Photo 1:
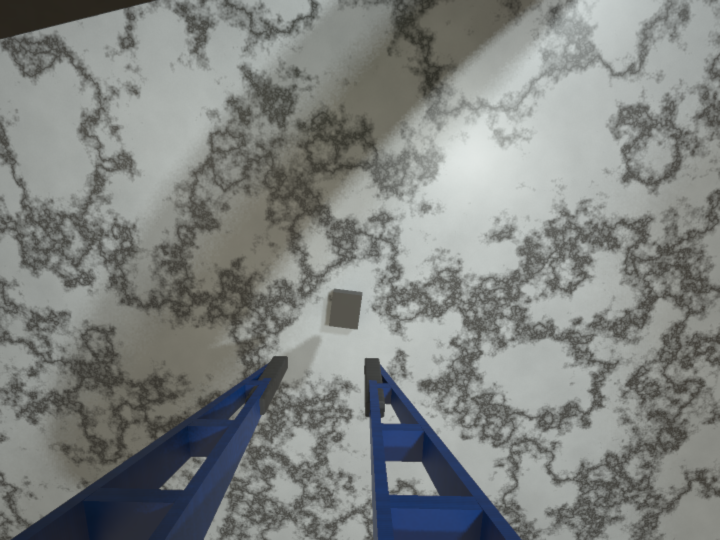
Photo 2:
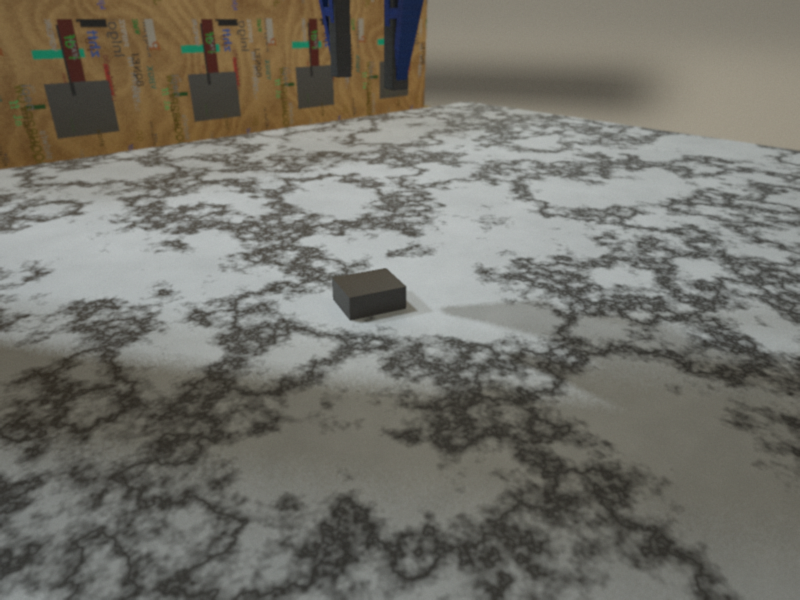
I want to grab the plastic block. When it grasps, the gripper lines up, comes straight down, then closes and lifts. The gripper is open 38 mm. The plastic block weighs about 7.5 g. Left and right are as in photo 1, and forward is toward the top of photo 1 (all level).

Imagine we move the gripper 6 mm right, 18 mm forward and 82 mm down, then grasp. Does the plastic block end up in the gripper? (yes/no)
no
